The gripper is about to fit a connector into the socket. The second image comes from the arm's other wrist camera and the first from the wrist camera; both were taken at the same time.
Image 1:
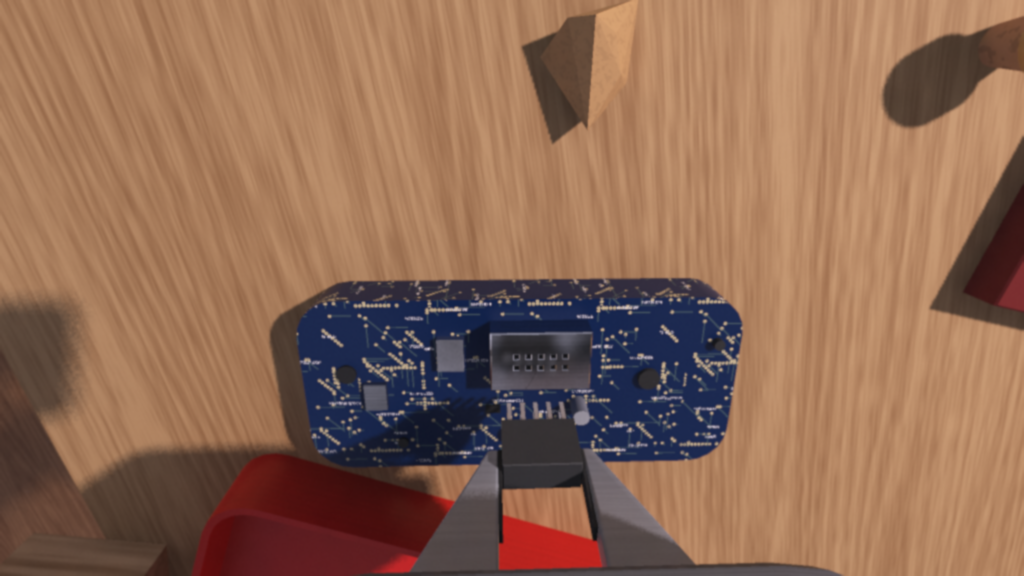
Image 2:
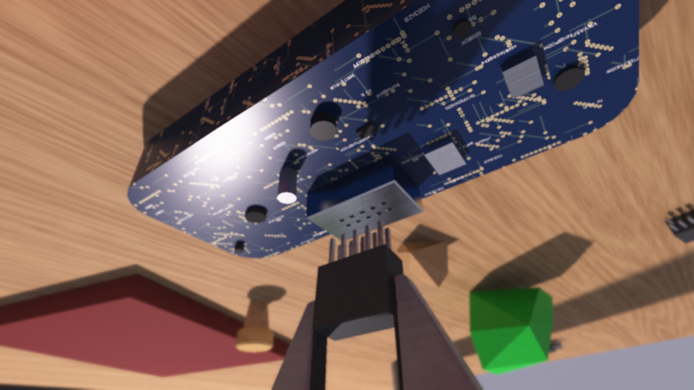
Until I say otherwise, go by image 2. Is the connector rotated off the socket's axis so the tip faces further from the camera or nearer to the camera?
further
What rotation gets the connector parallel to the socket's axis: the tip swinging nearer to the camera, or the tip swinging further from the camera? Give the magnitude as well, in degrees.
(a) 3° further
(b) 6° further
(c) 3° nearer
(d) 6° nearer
d
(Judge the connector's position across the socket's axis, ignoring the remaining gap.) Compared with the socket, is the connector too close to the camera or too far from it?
Too close
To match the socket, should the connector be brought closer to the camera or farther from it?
Farther
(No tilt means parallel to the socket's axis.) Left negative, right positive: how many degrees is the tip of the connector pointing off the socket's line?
4°
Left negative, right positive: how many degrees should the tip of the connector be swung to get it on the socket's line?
-4°
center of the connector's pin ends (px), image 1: (534, 409)
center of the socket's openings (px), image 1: (541, 362)
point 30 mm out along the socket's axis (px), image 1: (551, 424)
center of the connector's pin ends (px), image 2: (359, 234)
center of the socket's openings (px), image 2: (365, 215)
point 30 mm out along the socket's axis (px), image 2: (375, 321)
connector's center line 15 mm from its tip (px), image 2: (359, 289)
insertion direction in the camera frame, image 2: [-0.05, -0.81, 0.59]
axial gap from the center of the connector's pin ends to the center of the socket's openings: 10.7 mm
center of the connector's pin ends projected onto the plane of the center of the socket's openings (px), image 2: (356, 199)
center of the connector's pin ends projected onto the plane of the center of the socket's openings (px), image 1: (532, 388)
